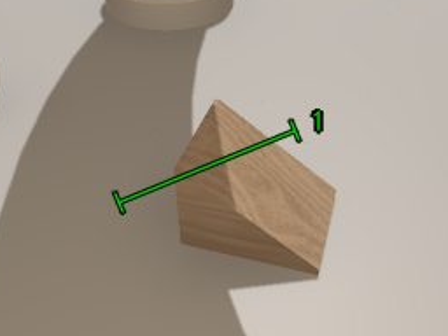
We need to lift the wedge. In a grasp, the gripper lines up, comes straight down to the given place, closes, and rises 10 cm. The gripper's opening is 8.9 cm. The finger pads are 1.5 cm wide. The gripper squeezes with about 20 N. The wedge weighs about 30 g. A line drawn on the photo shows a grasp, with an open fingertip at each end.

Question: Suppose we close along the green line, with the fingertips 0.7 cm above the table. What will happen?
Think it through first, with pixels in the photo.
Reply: Open fingertips: (118, 202) and (294, 130)
Way in: clear.
The fingers overlap it by 3.0 cm from their tips.
They meet a corner or a slope.
That's too steep for friction to hold.
Answer: It slips out as the fingers close.
